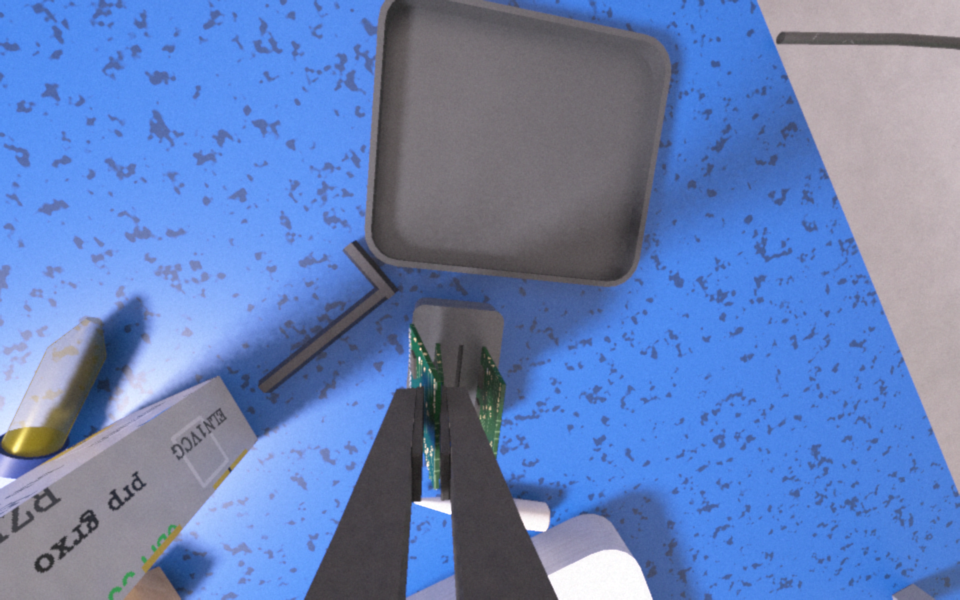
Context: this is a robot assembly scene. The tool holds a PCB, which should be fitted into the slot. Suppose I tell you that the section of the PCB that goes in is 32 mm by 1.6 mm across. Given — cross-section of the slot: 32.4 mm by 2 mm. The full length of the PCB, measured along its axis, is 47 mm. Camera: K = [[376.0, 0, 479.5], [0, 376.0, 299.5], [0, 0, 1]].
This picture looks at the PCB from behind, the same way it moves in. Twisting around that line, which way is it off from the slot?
Counterclockwise.
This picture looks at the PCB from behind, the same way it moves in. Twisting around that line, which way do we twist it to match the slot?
Clockwise.
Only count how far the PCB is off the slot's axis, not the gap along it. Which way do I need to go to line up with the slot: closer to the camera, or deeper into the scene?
Deeper into the scene.
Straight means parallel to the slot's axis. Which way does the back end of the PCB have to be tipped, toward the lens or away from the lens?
Toward the lens
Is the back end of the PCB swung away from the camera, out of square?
Yes
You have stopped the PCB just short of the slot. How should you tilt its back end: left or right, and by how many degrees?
Left, 10°
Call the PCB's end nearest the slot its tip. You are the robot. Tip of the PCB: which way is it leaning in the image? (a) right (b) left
b
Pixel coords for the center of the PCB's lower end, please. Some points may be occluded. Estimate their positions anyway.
(411, 363)
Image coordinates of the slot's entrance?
(457, 382)
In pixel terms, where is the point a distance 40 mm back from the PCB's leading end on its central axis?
(432, 422)
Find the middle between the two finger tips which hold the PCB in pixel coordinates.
(431, 404)
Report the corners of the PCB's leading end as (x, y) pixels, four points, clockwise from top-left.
(409, 323), (413, 323), (413, 402), (409, 402)
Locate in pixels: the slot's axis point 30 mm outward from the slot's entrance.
(463, 415)
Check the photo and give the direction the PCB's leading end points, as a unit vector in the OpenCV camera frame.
[-0.31, -0.25, 0.92]
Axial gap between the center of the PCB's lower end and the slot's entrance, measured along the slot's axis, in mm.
11 mm
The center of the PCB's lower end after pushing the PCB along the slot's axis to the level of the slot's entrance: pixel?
(412, 355)
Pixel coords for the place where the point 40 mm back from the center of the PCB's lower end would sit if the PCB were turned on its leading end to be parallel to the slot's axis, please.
(405, 411)
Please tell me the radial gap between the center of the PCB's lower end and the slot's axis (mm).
22 mm
